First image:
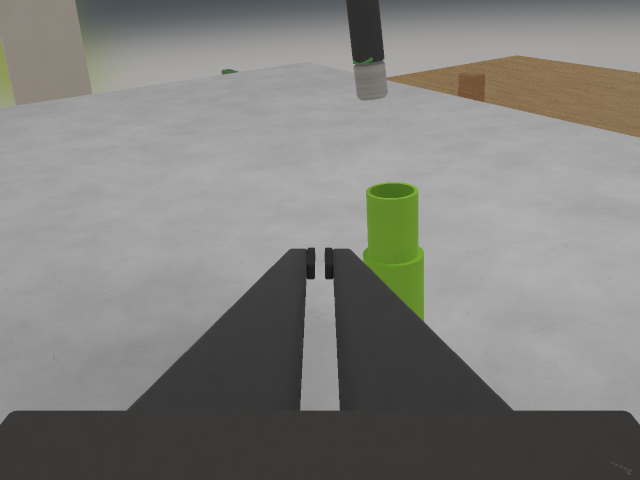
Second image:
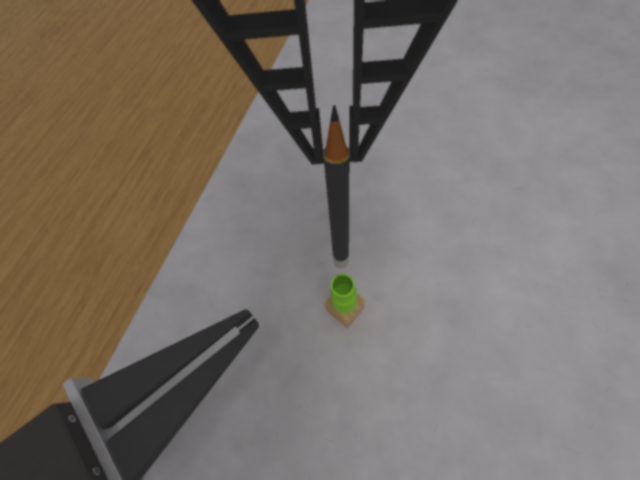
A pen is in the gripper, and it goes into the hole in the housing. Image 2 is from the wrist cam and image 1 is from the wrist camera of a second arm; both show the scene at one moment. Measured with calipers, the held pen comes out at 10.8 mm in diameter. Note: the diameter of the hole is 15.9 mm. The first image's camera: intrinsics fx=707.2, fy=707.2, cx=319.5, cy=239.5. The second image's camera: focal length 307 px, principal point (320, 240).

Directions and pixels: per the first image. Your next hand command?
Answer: Swing the pen's top 4° right and 5° closer to the camera, pivoting on its lower end. Move the pen 6.0 mm right and 4.8 mm closer to the camera. Then push it straight in.
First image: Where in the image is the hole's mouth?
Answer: (392, 190)
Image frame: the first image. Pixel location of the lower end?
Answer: (372, 98)
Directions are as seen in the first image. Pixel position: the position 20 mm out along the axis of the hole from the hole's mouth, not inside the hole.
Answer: (391, 135)
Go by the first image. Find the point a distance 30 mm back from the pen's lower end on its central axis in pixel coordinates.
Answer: (363, 7)
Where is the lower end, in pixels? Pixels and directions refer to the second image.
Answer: (341, 262)
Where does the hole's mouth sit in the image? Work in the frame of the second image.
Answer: (342, 285)
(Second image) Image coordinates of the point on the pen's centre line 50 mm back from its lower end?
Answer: (339, 223)
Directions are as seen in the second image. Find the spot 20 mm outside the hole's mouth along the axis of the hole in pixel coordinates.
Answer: (341, 277)
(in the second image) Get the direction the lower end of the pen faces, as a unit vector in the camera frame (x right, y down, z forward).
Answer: [0.08, 0.49, 0.87]
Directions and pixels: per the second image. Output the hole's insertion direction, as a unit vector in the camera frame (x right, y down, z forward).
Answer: [0.10, 0.39, 0.92]
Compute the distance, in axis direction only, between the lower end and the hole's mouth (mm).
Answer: 32.4 mm
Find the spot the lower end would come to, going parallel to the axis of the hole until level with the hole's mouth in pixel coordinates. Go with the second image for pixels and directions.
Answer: (342, 275)
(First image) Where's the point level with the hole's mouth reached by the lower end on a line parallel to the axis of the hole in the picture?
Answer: (375, 186)
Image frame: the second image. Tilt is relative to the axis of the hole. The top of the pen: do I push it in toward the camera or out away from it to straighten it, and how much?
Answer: In toward the camera, 6 degrees
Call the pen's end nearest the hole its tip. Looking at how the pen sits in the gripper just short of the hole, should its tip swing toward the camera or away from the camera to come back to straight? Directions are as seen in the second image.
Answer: Its tip should swing 6° away from the camera.
